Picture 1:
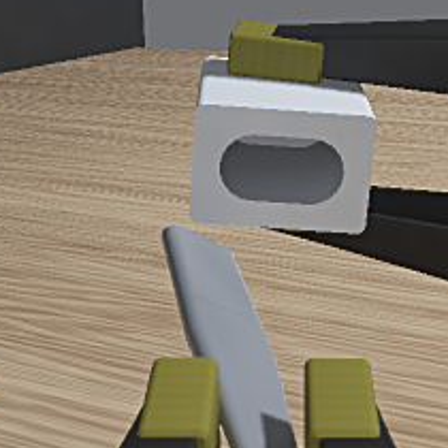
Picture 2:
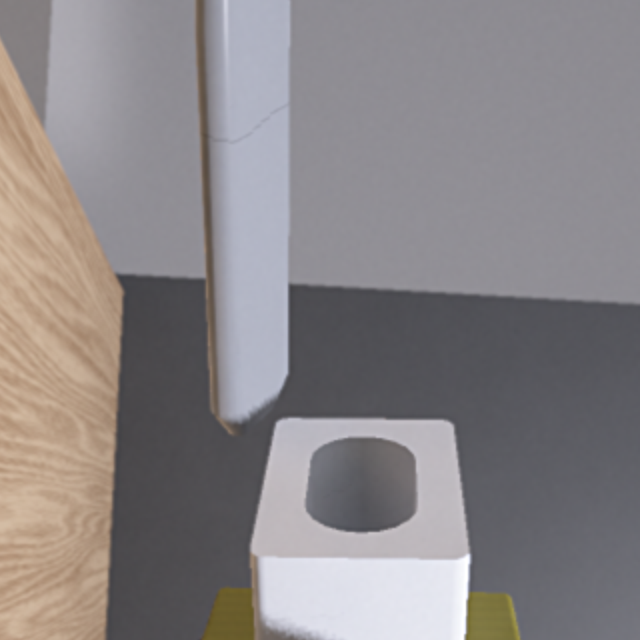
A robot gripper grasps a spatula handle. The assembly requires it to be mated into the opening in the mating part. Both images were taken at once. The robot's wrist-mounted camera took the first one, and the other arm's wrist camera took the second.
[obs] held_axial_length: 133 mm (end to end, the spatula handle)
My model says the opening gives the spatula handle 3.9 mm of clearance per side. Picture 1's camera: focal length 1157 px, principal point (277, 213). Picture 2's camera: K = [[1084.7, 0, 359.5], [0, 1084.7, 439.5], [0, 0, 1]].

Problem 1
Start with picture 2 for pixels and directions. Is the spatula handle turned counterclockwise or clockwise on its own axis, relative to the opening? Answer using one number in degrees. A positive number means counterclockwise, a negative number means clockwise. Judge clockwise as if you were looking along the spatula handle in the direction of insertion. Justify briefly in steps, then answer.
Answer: Across its leading end, its midline runs from (242, 415) to (260, 420)
Matched to the opening, that would run from (240, 417) to (261, 418)
So it's rolled about 25° clockwise
=> -25
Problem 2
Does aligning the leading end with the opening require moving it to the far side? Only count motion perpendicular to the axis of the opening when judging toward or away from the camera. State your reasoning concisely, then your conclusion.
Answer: Picture 2: leading end at (251, 418), opening at (362, 480)
Picture 1: leading end at (195, 240), opening at (281, 170)
Let g be the gap along the axis, d the offset away from picture 2's camera, and s the offset to the right in picture 2
s ≈ -12.5 mm
In picture 2 it looks 7.5 mm out along the axis: 0.87 g + 0.48 d + 0.03 s = 7.5
In picture 1 it looks -16.3 mm across the axis (right is positive): -0.99 d + 0.11 s = -16.3
Solving: g = 0.7 mm, d = 15.1 mm
=> No
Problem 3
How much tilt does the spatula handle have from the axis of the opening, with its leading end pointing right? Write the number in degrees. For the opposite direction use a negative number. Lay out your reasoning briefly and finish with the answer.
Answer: Leading end at (251, 418)
30 mm back along its center line: (246, 178)
If it were straight, that would be at (239, 166)
The difference has a component of 9.0 px right
At about 9.51 px/mm, that's 9.0 / 9.51 = 0.9 mm
Its back end leans asin(0.9 / 30) = 2° that way, so its leading end points left
=> -2
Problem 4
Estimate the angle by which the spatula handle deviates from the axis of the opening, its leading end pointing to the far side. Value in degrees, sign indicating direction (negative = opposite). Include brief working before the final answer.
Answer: If it were straight, the spatula handle would be seen about 64° from end-on
It's seen about 56° from end-on
Its back end leans 64 - 56 = 8° to the near side, so its leading end points to the far side
=> 8
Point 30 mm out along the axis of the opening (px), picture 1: (288, 232)
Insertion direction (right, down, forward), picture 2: [0.00, 0.89, 0.45]
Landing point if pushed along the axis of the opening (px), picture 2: (251, 422)
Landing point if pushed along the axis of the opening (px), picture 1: (195, 238)
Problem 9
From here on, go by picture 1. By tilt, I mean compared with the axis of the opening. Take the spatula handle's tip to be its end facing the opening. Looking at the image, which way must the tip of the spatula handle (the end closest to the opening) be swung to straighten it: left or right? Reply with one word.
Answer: right
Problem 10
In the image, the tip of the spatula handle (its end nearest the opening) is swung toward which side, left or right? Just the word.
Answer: left
